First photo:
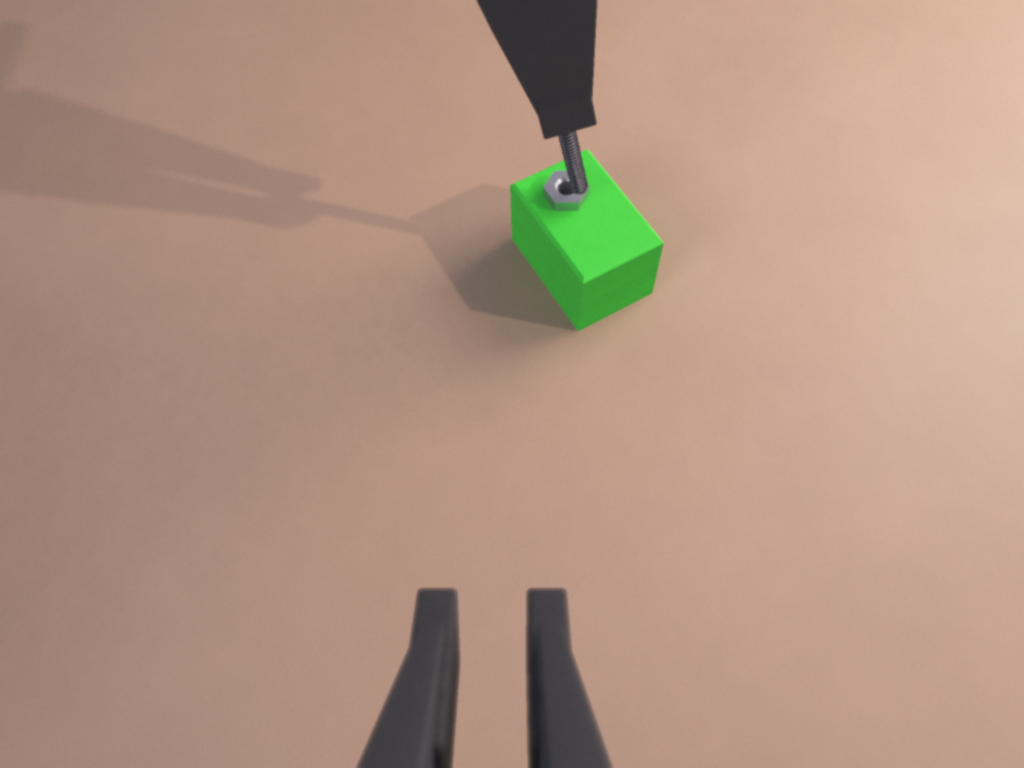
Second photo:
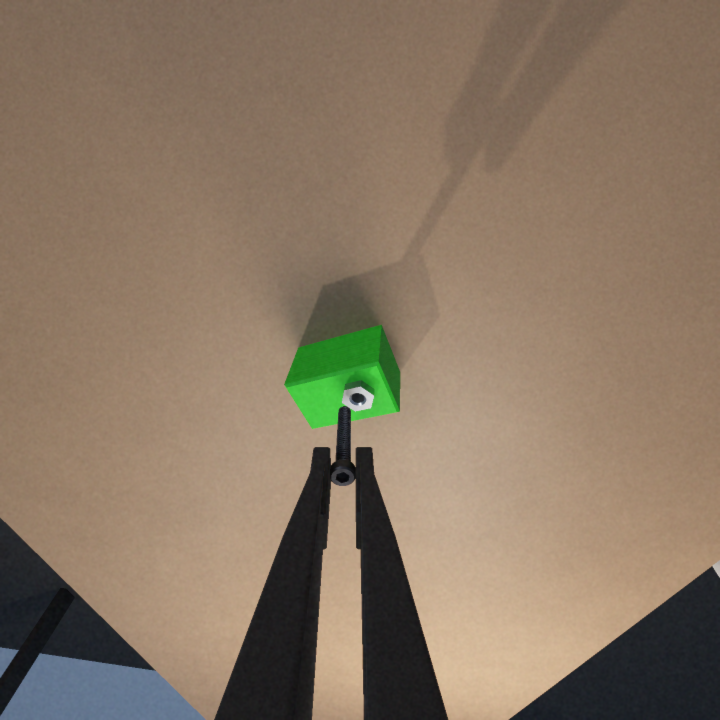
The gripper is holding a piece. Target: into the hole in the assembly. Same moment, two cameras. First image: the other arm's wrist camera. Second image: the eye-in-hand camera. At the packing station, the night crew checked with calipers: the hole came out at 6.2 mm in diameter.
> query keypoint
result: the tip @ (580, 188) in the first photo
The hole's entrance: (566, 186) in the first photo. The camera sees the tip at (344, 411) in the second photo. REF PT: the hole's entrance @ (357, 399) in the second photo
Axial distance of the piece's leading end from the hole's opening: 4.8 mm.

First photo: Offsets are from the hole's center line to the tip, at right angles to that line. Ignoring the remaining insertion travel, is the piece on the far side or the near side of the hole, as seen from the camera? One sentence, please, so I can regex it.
It is on the near side.

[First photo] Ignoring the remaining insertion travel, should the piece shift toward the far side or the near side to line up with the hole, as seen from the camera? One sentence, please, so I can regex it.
It should shift toward the far side.

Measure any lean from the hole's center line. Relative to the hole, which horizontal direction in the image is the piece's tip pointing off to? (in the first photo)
Right

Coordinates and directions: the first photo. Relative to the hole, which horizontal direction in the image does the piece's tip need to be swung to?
Left

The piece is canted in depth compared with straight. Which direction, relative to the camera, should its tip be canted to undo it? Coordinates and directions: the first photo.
Away from the camera

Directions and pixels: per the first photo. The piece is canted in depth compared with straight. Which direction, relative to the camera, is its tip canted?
Toward the camera

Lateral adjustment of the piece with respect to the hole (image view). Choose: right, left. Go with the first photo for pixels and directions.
Left

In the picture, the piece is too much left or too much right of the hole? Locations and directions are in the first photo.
Too much right
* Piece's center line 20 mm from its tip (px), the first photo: (569, 144)
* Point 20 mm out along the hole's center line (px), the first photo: (568, 145)
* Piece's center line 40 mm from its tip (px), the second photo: (342, 472)
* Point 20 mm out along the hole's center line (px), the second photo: (353, 432)
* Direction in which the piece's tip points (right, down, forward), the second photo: [0.00, -0.44, 0.90]
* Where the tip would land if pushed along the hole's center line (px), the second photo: (345, 403)
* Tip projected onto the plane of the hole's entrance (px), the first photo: (579, 197)

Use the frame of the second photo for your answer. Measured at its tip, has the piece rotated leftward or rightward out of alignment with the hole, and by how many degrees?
Leftward, 5°

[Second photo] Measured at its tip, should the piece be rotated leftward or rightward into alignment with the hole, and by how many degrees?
Rightward, 5°
